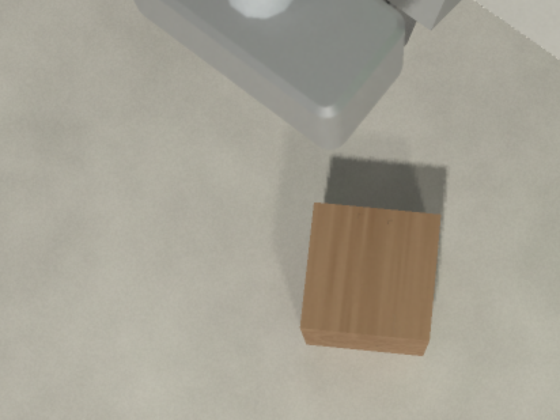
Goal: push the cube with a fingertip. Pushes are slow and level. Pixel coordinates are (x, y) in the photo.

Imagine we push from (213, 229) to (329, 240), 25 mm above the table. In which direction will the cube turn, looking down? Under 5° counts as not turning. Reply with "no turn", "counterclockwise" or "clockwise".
clockwise
